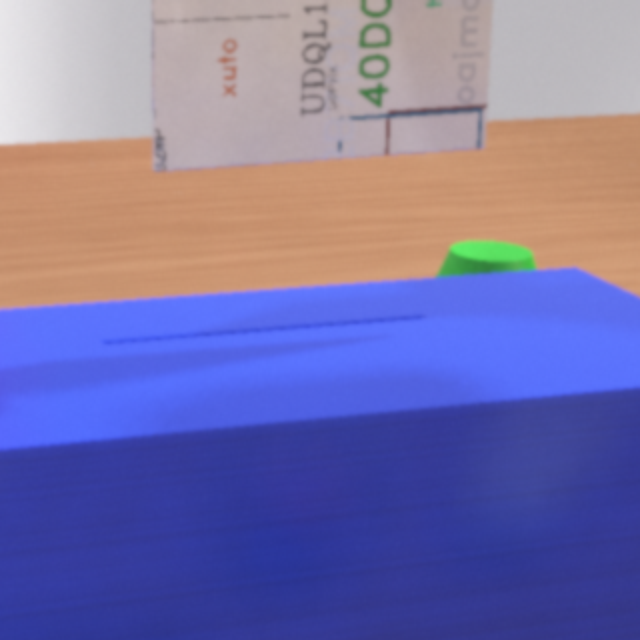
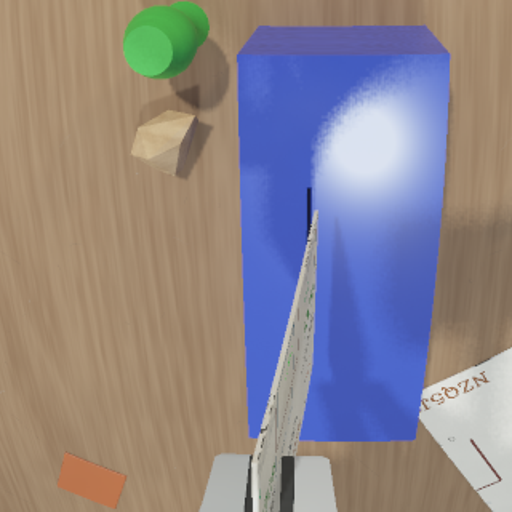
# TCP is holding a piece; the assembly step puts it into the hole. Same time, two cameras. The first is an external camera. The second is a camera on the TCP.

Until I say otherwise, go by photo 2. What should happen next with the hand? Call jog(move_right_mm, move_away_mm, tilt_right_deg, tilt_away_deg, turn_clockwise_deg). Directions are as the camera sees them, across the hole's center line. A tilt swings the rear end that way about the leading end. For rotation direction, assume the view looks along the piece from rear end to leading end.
jog(-2.3, 6.2, 3, -1, -1)
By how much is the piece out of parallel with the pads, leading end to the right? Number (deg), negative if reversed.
7
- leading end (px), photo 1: (323,159)
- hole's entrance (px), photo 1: (268,328)
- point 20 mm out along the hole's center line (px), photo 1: (276,201)
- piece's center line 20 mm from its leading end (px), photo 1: (326,21)
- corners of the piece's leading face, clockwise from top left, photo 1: (161,170), (474,148), (477,149), (164,171)
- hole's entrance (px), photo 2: (308,264)
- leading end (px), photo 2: (313,294)
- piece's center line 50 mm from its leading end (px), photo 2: (288,420)
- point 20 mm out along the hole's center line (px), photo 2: (305,298)
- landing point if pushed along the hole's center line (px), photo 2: (317,248)
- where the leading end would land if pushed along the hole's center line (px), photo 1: (311,330)
